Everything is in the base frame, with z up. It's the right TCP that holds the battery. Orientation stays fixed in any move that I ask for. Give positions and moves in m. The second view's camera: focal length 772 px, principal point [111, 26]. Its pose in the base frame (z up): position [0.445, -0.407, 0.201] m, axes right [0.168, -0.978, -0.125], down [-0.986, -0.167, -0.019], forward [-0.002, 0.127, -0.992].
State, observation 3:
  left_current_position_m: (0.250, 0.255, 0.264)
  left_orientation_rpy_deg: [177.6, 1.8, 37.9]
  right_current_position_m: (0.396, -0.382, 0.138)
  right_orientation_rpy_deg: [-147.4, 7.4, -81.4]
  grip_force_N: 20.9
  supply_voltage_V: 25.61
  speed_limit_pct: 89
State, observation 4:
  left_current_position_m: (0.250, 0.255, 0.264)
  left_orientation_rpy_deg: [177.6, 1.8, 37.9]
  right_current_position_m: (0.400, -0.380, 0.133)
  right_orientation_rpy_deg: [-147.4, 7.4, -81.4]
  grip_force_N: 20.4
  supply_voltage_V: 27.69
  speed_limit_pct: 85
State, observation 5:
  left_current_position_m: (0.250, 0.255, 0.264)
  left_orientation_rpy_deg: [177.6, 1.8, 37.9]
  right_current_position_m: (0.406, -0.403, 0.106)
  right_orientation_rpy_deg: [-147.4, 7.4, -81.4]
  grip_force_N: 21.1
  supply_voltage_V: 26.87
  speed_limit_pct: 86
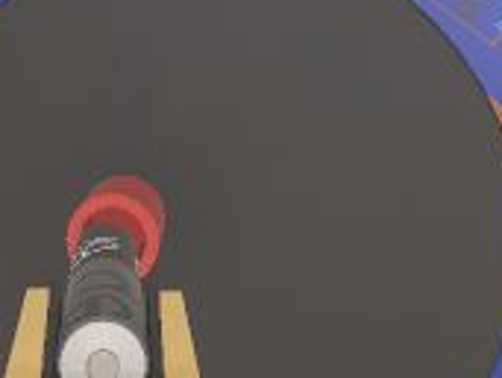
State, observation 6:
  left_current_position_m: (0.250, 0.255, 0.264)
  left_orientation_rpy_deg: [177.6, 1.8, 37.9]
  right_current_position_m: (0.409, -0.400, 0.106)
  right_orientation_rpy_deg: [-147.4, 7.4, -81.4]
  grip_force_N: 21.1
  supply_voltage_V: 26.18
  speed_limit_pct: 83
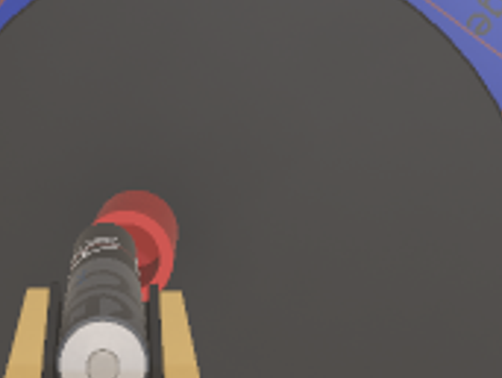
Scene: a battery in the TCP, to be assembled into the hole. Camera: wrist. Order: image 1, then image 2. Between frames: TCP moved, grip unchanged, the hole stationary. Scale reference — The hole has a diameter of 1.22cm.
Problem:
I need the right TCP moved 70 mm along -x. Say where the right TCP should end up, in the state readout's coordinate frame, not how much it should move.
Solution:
(0.339, -0.400, 0.106)
